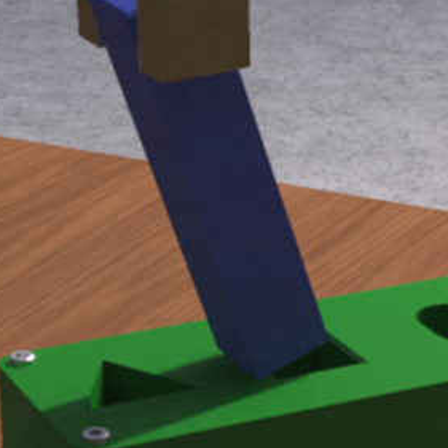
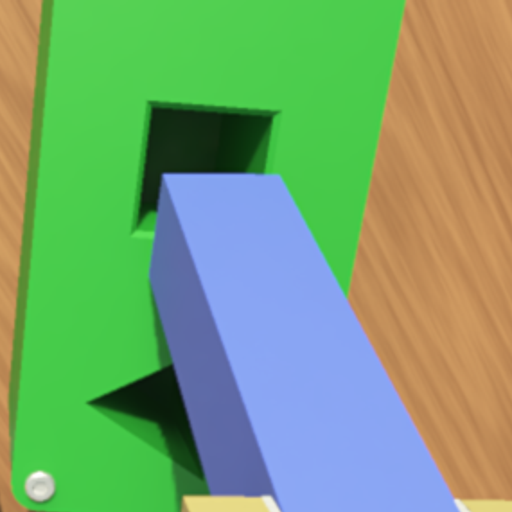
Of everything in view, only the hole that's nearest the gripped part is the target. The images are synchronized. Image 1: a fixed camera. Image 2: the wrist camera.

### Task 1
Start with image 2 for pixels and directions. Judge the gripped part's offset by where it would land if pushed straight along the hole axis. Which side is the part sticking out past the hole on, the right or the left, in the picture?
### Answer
right
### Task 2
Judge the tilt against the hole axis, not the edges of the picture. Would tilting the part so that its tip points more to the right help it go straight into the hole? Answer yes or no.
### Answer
yes
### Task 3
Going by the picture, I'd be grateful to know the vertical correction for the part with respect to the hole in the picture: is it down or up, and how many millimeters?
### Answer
Up, 7.7 mm
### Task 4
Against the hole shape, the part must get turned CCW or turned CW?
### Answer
CW
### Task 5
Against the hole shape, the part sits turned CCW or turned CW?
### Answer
CCW
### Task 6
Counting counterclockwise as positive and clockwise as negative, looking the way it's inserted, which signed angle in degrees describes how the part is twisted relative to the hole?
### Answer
3°
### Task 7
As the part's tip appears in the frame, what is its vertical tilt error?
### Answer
Tip tilted up
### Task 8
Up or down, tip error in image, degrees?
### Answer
Up 20°
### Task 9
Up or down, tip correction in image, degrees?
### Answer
Down 20°
